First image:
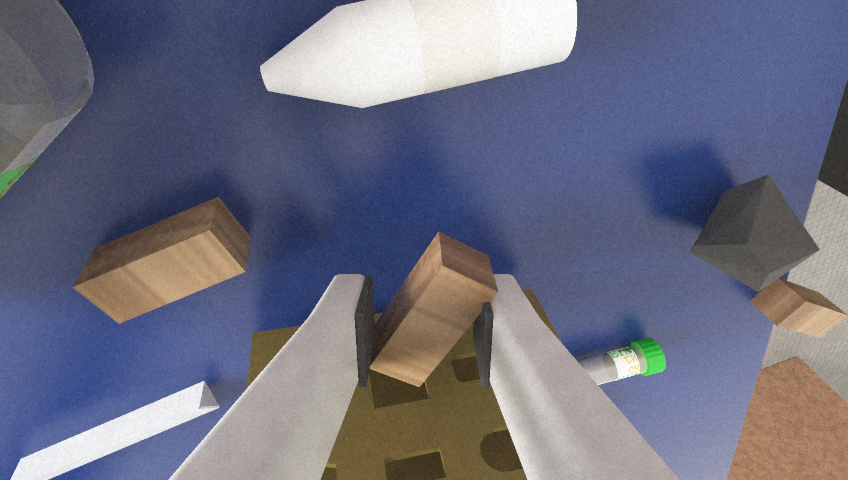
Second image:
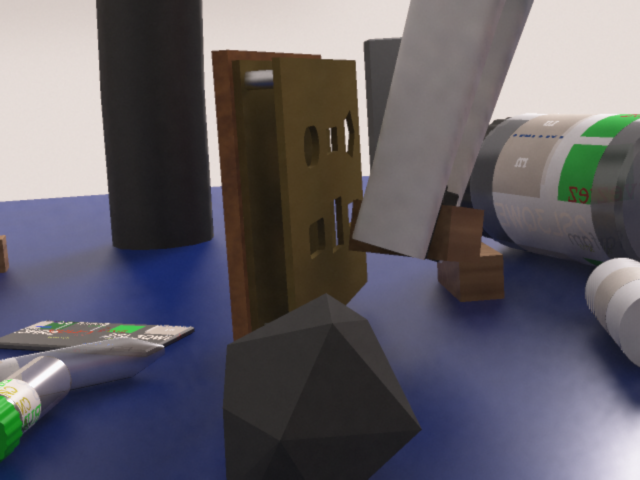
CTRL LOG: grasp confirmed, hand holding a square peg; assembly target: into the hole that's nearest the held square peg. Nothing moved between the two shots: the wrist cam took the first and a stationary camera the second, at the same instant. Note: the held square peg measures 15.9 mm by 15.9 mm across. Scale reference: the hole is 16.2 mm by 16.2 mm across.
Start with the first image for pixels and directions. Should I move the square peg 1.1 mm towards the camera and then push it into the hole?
Not yet. Swing the square peg's rear end 31° left and 4° towards the camera, pivoting on its tip. Turn it 12° counterclockwise, as seen from its rear end. Then make that move, and slide it straight in.
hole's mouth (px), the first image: x=397, y=379
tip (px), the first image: x=395, y=356
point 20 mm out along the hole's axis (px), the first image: x=395, y=336
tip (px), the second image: x=367, y=226
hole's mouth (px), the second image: x=337, y=224
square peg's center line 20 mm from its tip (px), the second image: x=416, y=230
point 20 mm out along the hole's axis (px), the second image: x=398, y=222
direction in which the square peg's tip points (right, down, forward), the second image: [-0.71, -0.07, 0.70]
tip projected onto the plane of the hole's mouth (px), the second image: x=337, y=227
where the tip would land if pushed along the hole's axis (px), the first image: x=396, y=376
